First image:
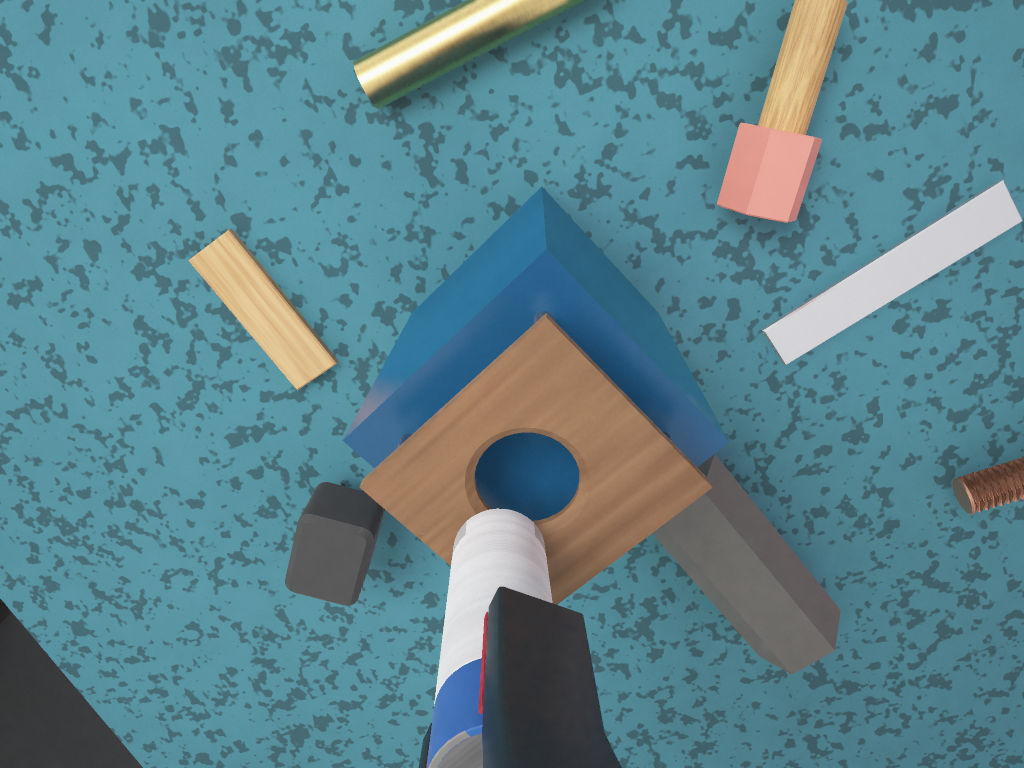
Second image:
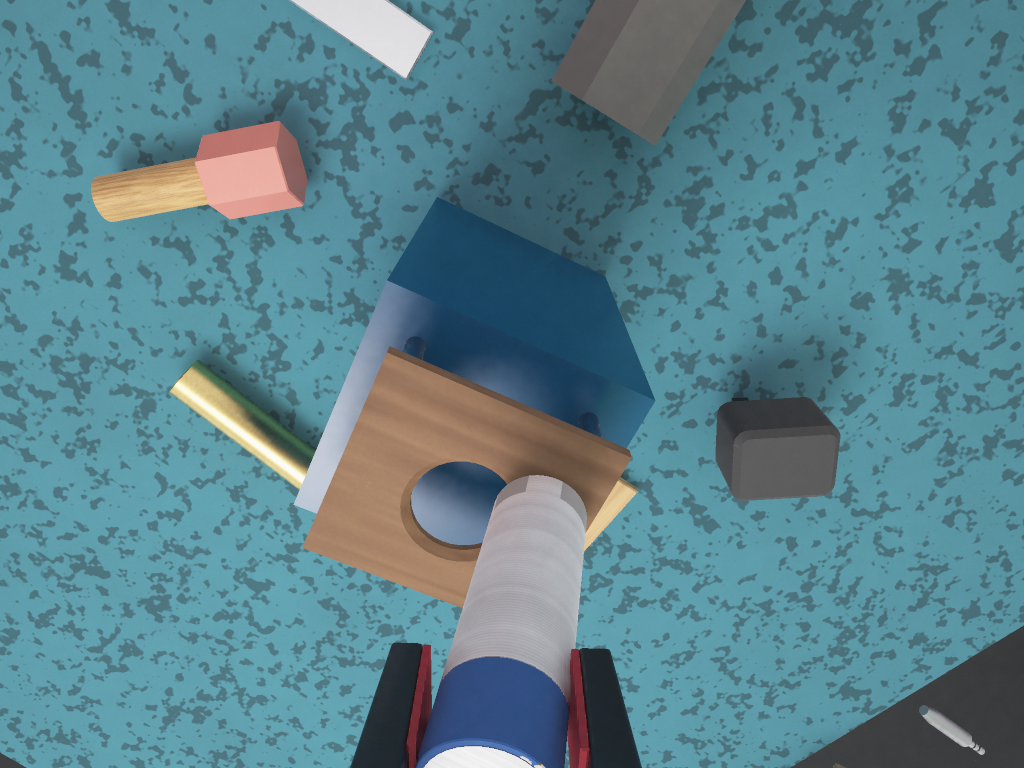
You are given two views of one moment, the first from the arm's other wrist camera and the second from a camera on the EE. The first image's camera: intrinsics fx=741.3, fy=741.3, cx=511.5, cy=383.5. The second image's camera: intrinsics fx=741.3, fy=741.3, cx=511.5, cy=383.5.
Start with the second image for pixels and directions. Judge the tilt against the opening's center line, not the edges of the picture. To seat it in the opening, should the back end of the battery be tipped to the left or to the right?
right
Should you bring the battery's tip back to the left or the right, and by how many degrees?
The left, 8°
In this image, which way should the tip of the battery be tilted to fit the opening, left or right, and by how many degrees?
Left, 8 degrees
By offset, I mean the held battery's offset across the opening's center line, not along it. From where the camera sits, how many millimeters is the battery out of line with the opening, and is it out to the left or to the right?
17.6 mm, to the right
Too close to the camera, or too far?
Too close.
